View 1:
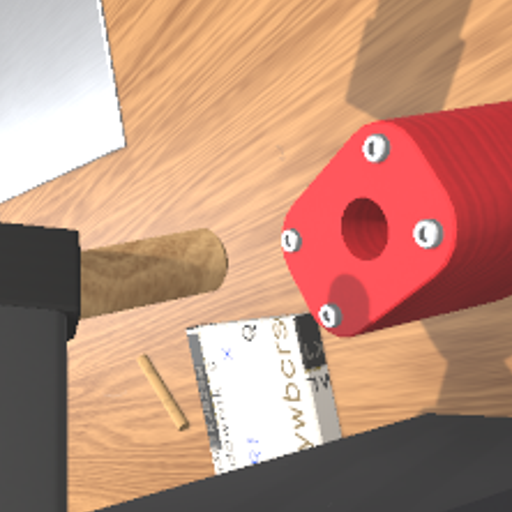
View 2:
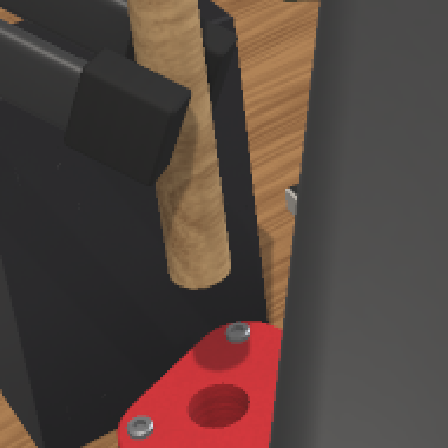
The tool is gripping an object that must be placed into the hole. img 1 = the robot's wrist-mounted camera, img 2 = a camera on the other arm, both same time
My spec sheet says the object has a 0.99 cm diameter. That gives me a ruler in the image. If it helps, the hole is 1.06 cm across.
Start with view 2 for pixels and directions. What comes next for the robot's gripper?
It's lined up and straight, so guide it straight in.
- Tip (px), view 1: (213, 258)
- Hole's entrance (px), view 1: (363, 229)
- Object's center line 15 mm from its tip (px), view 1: (127, 276)
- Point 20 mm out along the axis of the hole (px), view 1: (261, 249)
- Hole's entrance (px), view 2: (218, 405)
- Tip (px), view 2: (200, 274)
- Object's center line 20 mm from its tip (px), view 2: (186, 171)
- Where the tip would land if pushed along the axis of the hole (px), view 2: (219, 405)
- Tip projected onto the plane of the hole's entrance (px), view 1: (363, 228)
